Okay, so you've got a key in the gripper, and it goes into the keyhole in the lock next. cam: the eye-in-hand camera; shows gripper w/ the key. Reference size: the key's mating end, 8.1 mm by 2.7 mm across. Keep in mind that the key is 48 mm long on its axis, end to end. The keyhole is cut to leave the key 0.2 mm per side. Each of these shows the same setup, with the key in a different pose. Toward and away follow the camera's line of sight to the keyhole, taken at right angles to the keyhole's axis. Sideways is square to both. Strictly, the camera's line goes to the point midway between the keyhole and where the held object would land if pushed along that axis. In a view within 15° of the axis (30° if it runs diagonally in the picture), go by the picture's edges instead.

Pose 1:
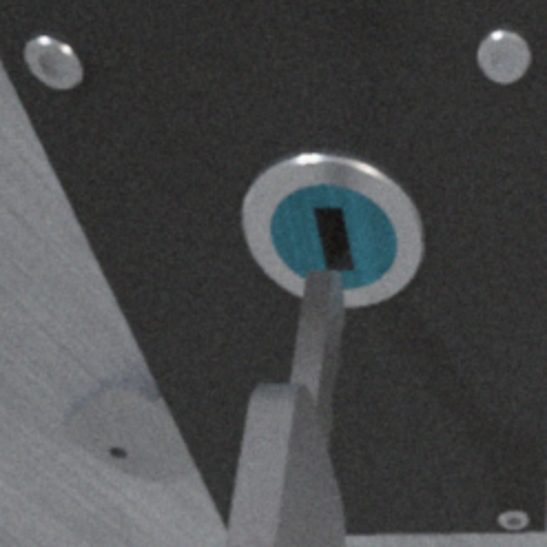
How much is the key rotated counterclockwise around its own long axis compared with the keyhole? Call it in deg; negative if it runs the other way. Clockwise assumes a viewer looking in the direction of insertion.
0.0
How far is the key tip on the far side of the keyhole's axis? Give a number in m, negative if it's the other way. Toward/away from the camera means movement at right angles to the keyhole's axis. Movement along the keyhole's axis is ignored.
0.000
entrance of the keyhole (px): (334, 239)
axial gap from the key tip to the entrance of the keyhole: 0.007 m

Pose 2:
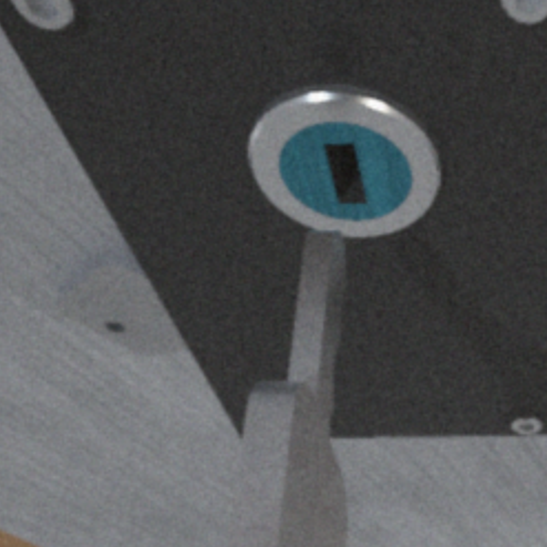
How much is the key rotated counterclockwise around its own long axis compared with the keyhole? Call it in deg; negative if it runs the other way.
0.0
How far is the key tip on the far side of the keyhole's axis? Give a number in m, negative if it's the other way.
-0.001
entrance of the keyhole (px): (346, 174)
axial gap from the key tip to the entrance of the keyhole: 0.009 m

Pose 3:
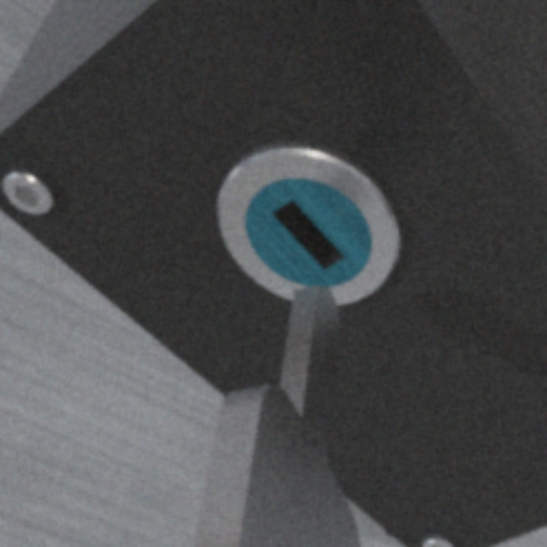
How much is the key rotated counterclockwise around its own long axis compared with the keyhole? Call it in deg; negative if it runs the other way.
-20.9
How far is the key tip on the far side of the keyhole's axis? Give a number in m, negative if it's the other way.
0.002
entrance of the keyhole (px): (309, 235)
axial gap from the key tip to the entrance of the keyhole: 0.007 m

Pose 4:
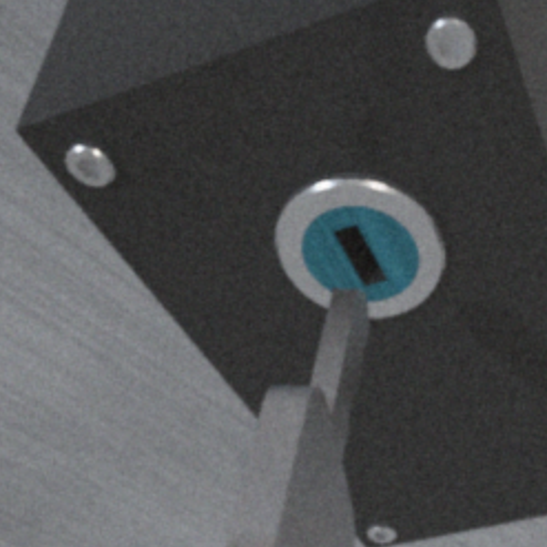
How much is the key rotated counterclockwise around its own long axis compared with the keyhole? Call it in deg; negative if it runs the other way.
-17.4
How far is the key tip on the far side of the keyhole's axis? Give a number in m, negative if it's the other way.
-0.004
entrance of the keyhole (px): (361, 256)
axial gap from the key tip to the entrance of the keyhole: 0.012 m

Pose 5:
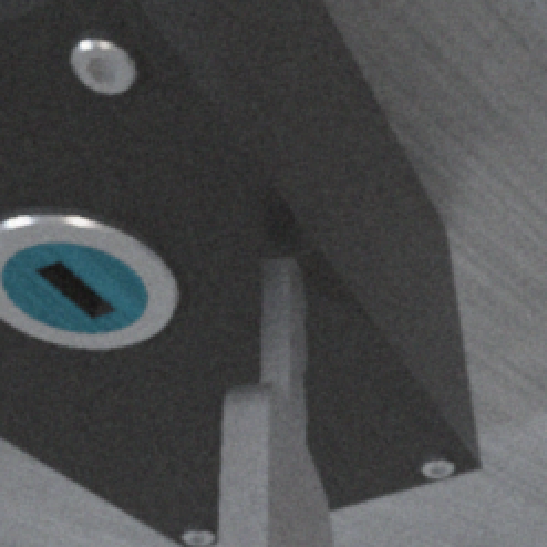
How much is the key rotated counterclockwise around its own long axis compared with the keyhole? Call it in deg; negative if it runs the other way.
-15.4
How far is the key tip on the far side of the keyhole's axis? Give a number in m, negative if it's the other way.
-0.007
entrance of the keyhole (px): (76, 290)
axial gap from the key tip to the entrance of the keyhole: 0.001 m
